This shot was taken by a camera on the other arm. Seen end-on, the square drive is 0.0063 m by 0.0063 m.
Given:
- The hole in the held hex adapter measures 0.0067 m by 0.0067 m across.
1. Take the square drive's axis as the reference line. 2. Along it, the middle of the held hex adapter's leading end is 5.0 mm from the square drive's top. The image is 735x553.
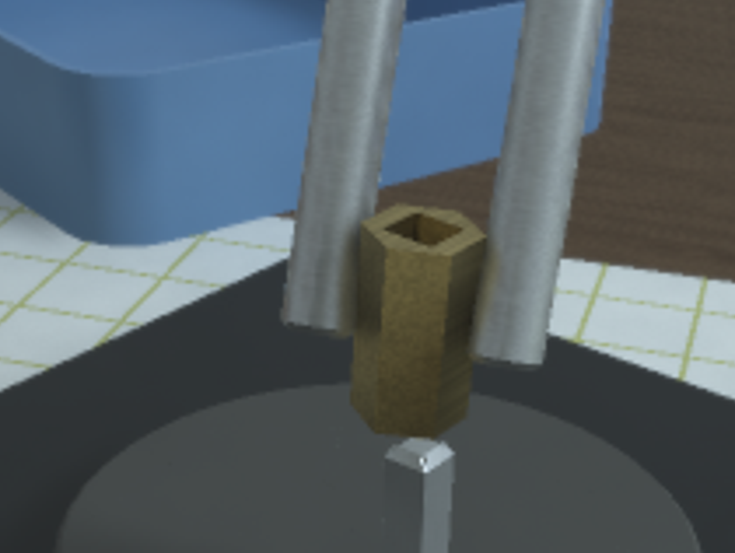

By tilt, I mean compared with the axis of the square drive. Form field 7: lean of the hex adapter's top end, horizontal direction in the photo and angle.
Right, 2°
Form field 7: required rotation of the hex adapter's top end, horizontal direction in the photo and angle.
Left, 2°
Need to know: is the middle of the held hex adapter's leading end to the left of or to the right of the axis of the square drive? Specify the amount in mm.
Left, 1.5 mm
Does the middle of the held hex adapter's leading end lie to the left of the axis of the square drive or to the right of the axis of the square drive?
Left
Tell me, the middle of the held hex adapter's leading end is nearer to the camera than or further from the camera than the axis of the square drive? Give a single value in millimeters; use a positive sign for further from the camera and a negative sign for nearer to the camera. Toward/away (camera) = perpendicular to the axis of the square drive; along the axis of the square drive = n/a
-0.9
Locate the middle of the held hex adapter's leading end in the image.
[408, 412]
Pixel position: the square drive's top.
[419, 444]
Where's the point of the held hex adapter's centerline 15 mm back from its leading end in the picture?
[418, 298]
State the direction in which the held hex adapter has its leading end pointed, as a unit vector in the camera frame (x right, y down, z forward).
[-0.09, 0.82, 0.56]
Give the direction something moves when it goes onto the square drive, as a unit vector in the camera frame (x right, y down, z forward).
[-0.05, 0.83, 0.55]
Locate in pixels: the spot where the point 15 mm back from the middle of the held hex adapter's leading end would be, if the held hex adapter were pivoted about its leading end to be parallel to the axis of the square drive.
[413, 297]
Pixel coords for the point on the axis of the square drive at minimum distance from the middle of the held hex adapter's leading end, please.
[421, 409]
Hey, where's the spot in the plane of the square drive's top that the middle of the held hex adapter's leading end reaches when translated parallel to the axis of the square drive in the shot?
[406, 448]
